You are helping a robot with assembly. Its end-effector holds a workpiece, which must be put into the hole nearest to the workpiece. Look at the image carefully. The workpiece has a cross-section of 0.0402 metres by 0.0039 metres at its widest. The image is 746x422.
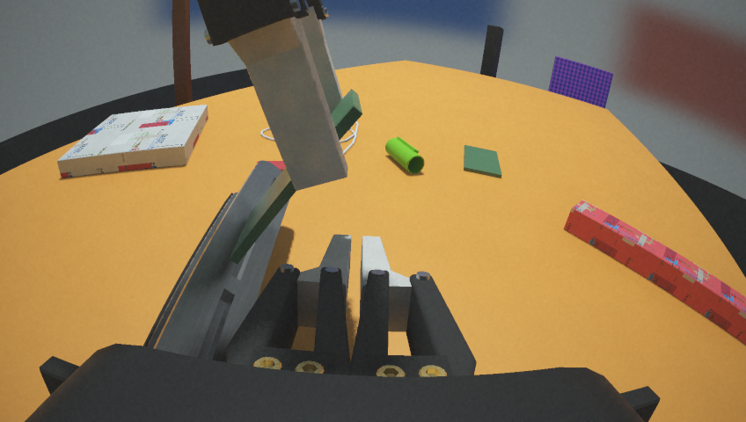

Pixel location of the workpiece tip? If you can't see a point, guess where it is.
[244, 235]
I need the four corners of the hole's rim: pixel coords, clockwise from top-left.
[254, 219], [262, 225], [240, 280], [230, 273]
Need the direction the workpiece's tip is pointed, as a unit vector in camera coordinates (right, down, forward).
[-0.66, 0.68, 0.31]
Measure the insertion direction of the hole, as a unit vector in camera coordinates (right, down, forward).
[-0.70, 0.63, 0.34]
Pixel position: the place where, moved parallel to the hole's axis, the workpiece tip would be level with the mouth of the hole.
[240, 240]
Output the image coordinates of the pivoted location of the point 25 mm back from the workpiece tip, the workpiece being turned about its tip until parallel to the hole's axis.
[276, 199]
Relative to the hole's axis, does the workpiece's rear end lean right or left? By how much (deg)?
Left, 2.9°
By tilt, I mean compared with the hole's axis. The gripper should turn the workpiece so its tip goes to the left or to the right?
So the tip goes to the left.
